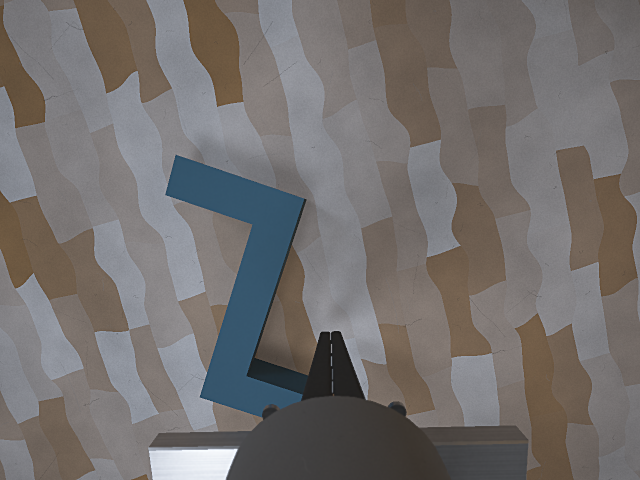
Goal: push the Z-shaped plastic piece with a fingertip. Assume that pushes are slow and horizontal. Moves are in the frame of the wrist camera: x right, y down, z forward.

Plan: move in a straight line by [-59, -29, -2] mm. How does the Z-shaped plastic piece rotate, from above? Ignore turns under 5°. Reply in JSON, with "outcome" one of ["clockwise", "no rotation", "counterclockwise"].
{"outcome": "no rotation"}
